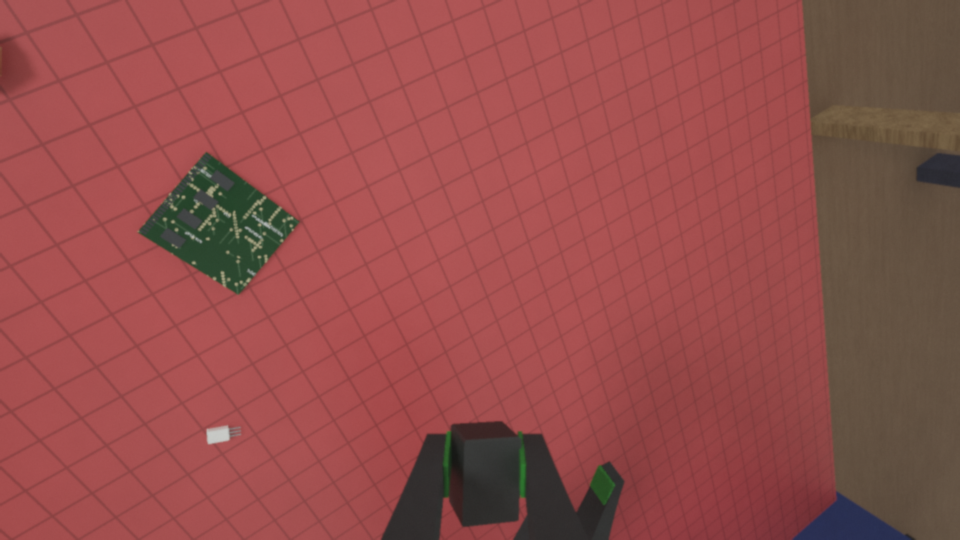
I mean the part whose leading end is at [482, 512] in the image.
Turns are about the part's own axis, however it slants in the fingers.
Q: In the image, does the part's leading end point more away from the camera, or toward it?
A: Away

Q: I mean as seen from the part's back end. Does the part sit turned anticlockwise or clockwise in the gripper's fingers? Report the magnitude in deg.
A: Anticlockwise, 16.2 degrees

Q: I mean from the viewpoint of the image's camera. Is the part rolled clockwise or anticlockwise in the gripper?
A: Anticlockwise

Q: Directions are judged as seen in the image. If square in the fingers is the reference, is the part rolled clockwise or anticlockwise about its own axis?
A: Anticlockwise

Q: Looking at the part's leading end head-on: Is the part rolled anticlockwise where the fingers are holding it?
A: No
